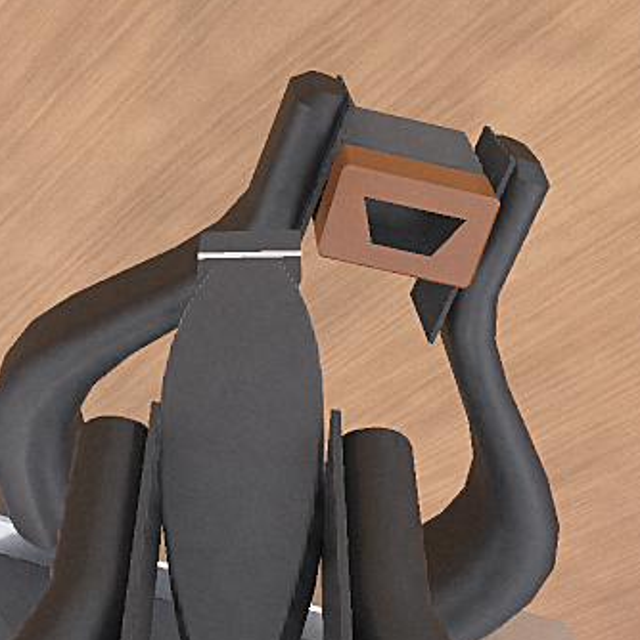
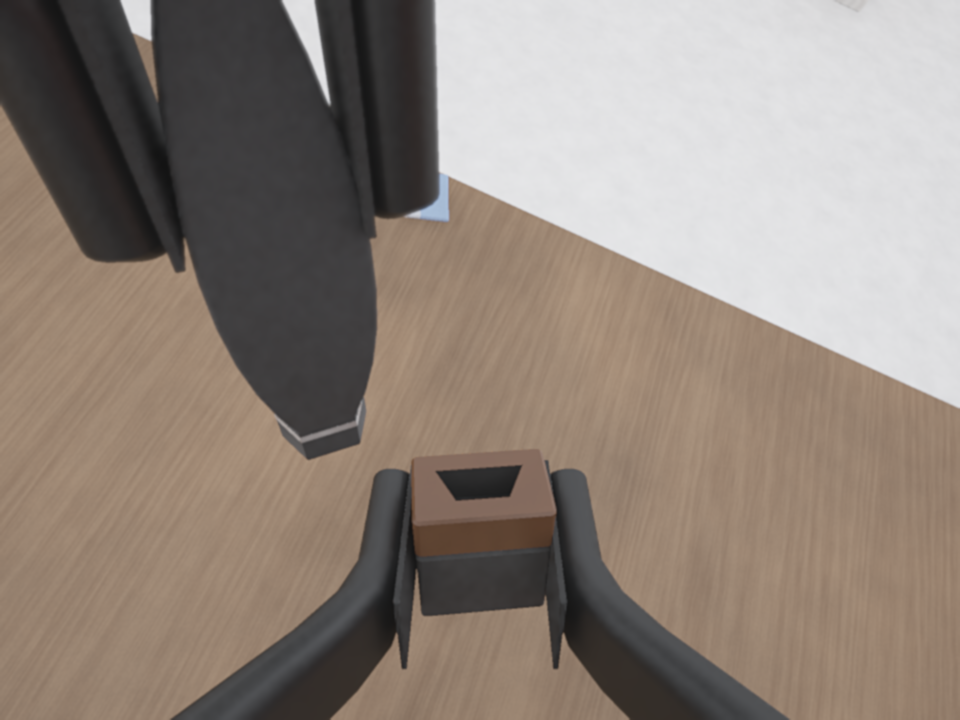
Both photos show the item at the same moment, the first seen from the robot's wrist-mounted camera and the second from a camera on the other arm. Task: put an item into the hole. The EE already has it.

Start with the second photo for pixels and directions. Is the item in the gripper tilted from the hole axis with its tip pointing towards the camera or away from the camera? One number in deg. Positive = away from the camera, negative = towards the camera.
10

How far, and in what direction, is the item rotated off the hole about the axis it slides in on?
17 degrees counterclockwise

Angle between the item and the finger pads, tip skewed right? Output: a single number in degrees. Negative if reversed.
0

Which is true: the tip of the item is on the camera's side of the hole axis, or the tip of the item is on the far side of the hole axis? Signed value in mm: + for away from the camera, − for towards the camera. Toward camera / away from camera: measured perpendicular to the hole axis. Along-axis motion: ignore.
-0.3

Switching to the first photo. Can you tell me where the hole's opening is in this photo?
[408, 229]

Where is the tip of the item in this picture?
[251, 246]

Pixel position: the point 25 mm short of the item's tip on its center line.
[245, 404]

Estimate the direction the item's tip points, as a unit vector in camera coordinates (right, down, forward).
[0.05, -0.56, 0.83]

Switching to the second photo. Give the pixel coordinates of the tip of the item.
[330, 438]

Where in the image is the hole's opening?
[480, 483]

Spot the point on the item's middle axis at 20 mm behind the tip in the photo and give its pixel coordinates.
[301, 326]

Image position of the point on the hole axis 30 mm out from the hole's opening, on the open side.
[483, 303]

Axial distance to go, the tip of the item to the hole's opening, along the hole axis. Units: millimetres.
11.8 mm

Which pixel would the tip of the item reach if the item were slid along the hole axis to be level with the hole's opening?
[341, 499]

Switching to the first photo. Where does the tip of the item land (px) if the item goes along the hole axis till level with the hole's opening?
[249, 203]
